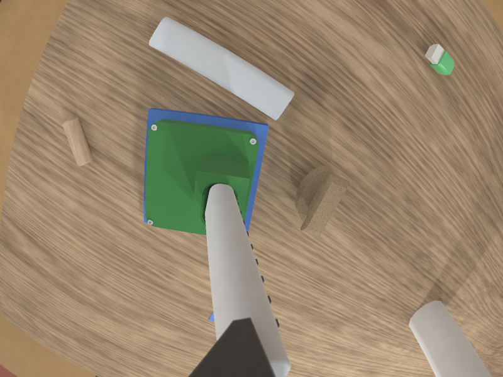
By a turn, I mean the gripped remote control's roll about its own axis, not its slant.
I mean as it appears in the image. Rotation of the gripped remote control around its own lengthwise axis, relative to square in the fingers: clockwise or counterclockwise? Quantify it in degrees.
clockwise, 28 degrees
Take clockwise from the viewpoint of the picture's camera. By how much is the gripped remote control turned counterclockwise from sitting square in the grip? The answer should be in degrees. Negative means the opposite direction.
-28
